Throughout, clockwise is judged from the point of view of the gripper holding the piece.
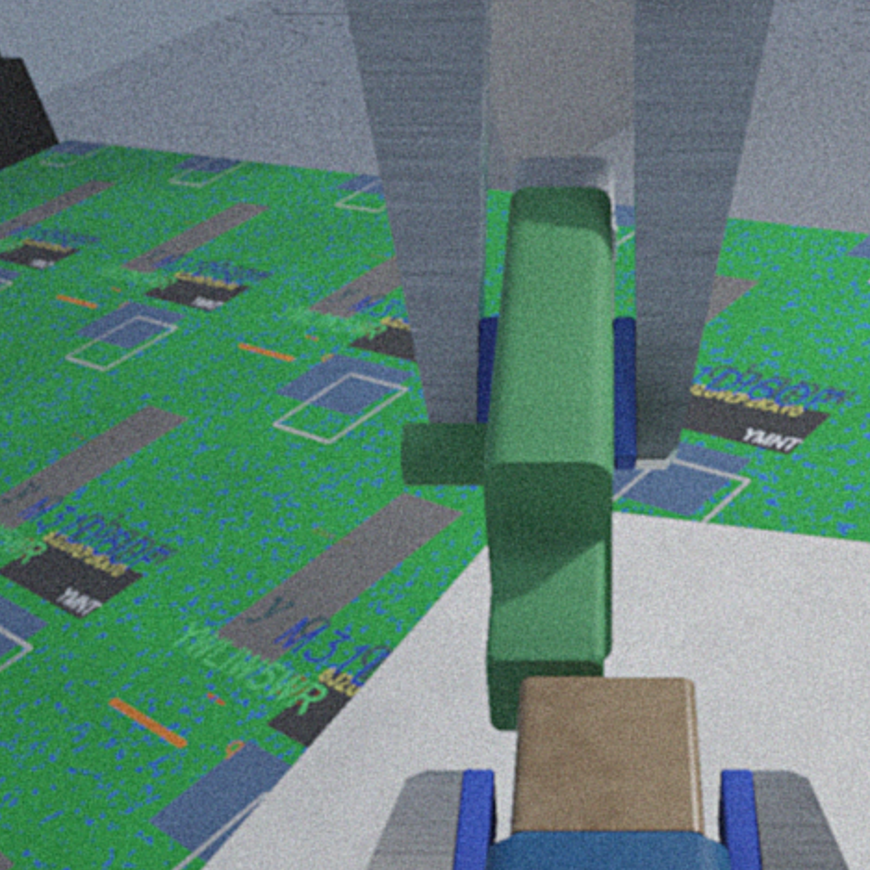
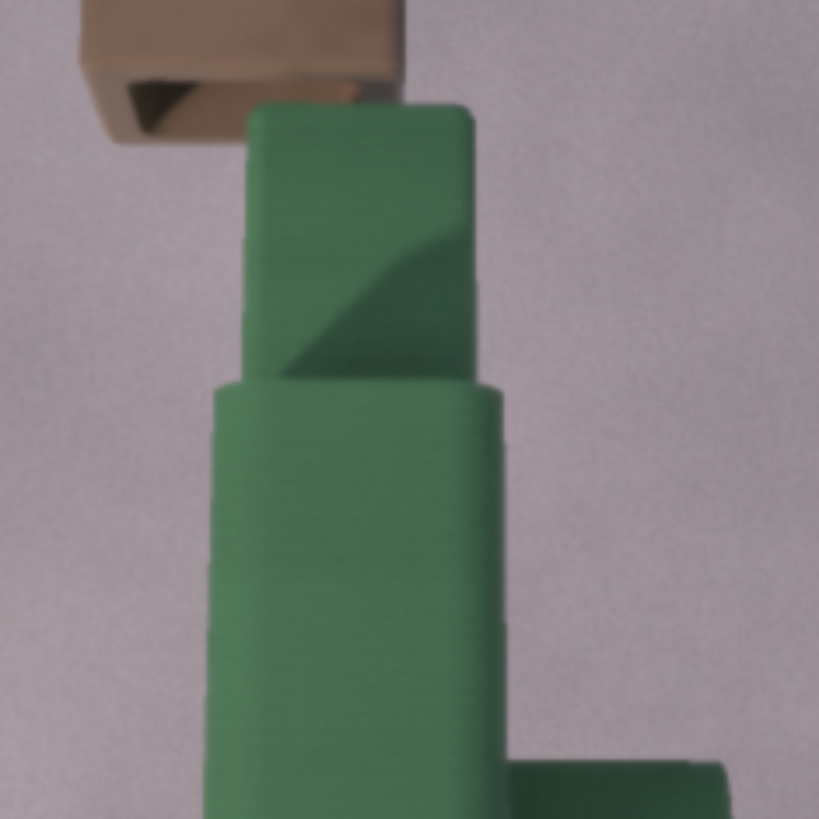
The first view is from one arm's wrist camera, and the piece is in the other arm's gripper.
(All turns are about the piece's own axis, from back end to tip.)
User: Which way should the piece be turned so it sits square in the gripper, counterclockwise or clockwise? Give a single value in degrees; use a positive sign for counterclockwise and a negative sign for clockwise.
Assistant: 0
